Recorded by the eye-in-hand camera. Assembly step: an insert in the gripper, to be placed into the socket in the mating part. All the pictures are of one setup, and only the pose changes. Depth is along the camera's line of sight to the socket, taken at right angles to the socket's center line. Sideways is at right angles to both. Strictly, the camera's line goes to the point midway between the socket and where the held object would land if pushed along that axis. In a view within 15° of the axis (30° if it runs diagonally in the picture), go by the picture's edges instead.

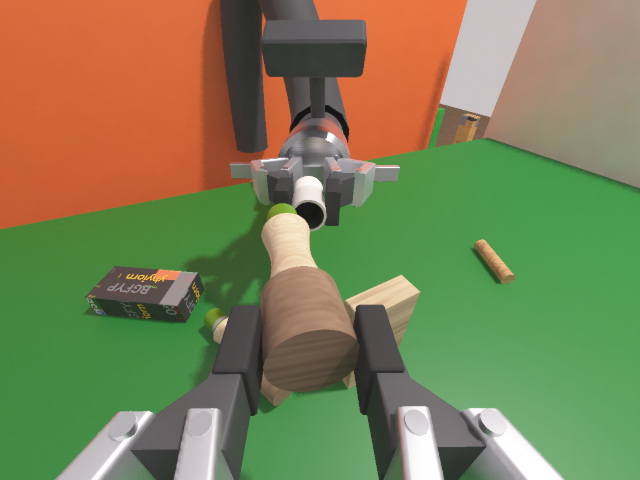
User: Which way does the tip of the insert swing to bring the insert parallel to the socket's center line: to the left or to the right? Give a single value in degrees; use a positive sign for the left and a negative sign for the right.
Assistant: -10
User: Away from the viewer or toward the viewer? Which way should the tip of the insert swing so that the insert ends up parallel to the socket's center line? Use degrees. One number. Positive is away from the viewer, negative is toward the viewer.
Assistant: -1
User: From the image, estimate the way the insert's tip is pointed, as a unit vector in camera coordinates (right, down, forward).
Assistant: [-0.18, -0.53, 0.83]

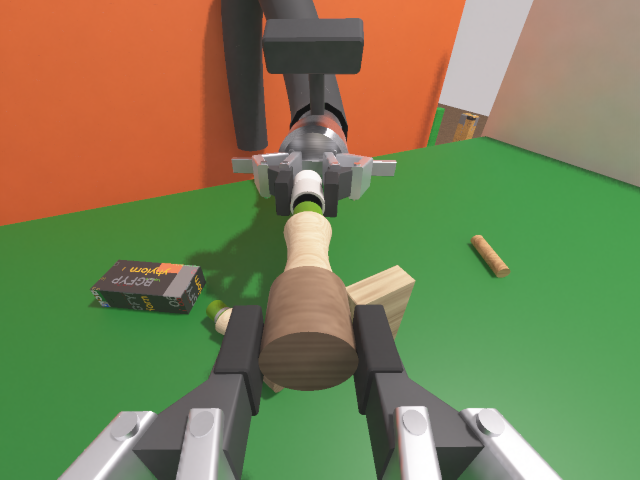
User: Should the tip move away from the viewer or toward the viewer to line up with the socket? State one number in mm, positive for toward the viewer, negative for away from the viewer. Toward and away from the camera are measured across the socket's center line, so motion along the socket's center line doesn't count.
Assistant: 0.0
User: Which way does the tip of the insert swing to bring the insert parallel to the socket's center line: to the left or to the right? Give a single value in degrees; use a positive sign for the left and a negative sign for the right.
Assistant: 0
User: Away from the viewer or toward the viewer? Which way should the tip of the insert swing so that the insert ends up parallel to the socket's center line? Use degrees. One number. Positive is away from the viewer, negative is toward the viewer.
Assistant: 0
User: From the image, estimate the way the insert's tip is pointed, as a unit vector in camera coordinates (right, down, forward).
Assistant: [-0.01, -0.55, 0.84]

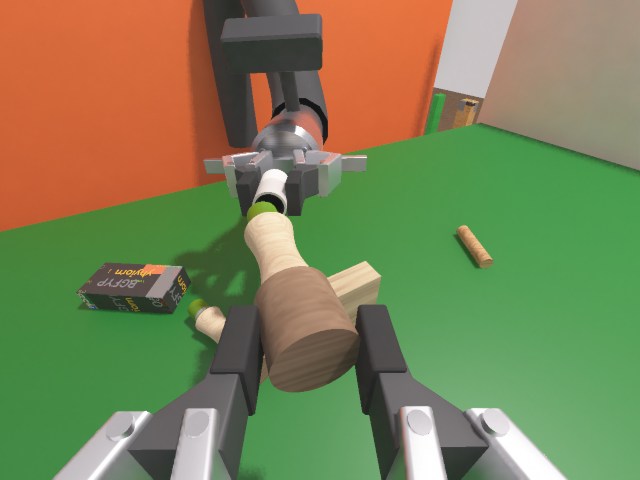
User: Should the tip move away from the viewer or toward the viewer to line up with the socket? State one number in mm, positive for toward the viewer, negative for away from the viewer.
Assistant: -2.1
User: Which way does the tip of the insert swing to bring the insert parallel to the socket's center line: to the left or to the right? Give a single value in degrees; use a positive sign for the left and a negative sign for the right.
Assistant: -17
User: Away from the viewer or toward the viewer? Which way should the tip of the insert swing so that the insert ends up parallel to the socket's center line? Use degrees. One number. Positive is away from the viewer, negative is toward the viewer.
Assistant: -6
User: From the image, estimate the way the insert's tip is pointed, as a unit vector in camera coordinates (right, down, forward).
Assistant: [-0.31, -0.54, 0.78]

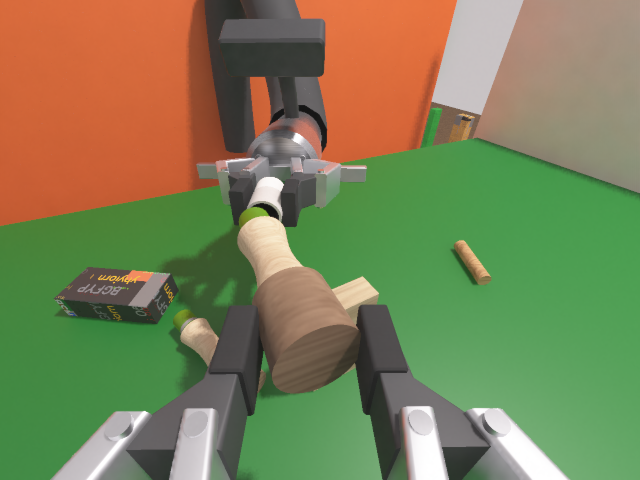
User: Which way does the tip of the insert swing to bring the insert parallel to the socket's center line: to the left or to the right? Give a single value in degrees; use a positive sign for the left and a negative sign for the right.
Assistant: -19
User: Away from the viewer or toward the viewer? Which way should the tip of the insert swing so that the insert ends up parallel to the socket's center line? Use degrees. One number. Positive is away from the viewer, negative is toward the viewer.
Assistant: -8
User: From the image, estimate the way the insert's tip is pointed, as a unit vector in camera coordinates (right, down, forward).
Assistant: [-0.37, -0.50, 0.78]

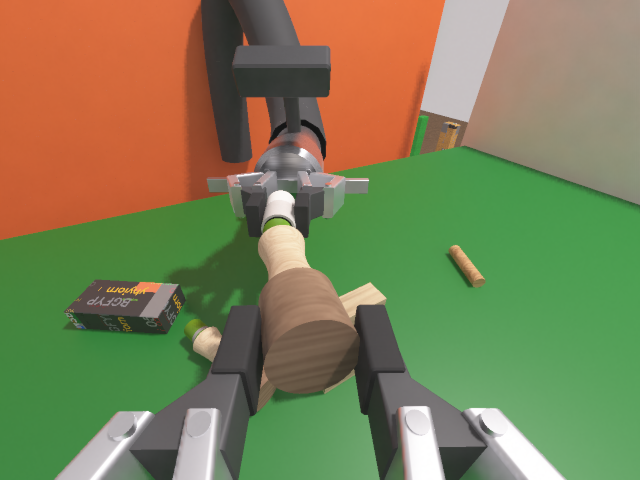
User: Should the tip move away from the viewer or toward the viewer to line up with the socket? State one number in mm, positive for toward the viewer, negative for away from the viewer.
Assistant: -2.4
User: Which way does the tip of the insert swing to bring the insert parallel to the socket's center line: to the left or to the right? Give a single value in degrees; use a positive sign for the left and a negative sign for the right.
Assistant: -9
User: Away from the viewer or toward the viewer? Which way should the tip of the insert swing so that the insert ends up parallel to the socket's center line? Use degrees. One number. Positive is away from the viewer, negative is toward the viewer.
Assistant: -7
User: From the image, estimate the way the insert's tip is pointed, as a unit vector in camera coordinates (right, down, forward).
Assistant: [-0.22, -0.43, 0.88]

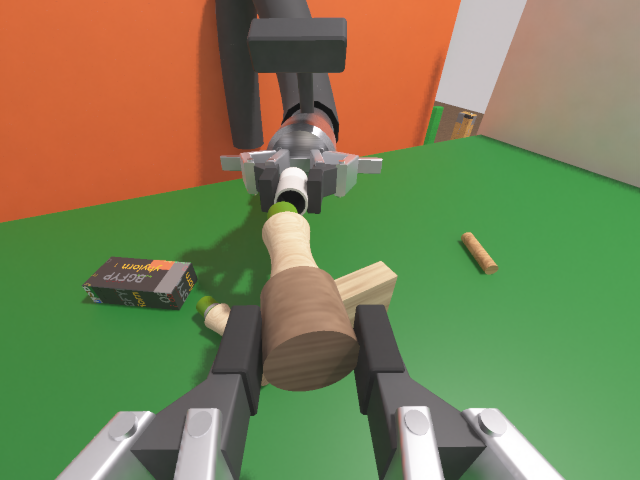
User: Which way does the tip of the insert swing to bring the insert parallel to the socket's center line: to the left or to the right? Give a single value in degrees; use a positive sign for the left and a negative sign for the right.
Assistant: -10
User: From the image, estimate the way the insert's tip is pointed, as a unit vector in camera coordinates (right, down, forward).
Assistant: [-0.18, -0.55, 0.82]
